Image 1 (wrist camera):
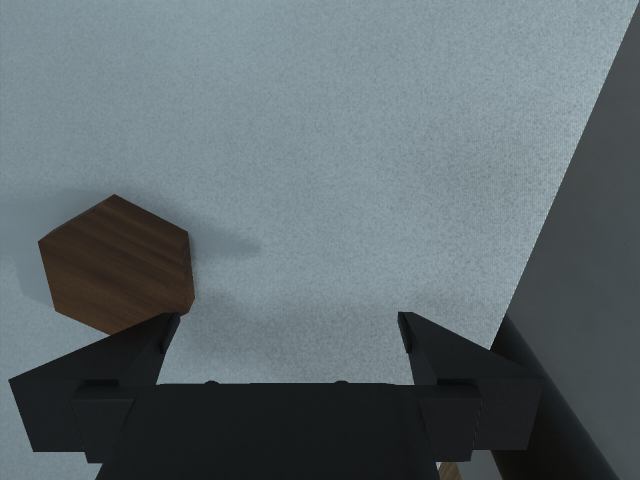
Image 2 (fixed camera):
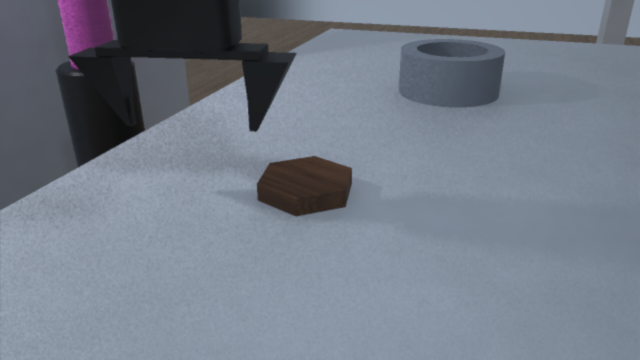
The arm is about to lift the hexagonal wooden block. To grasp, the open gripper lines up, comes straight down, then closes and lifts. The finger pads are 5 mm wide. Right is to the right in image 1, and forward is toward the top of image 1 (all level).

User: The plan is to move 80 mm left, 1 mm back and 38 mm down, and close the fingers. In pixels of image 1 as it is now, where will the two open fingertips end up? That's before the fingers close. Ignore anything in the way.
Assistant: [29, 271] and [212, 271]

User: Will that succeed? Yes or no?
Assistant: Yes

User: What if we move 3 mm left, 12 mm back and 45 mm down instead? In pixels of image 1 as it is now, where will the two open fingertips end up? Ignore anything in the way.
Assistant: [201, 285] and [374, 285]

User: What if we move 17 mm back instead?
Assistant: [185, 351] and [394, 350]

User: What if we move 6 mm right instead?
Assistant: [196, 316] and [413, 315]
